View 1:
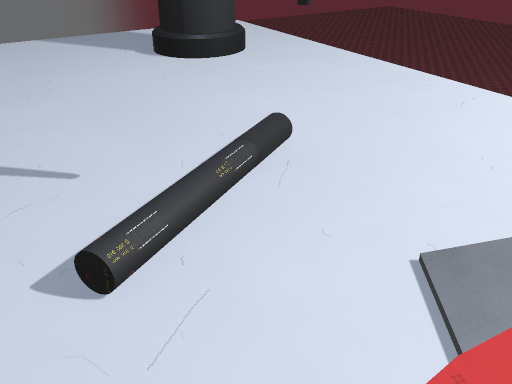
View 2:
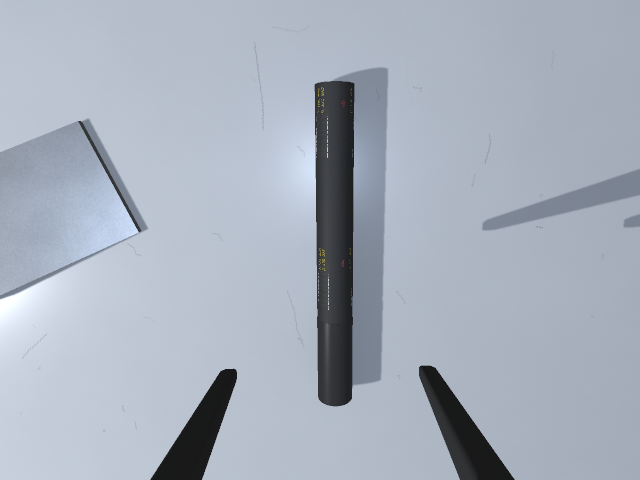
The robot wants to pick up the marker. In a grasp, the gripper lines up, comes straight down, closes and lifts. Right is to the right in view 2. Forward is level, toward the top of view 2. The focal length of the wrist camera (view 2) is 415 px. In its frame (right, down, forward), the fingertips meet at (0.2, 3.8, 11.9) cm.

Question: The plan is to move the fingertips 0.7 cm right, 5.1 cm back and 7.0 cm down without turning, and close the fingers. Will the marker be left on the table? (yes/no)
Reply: no
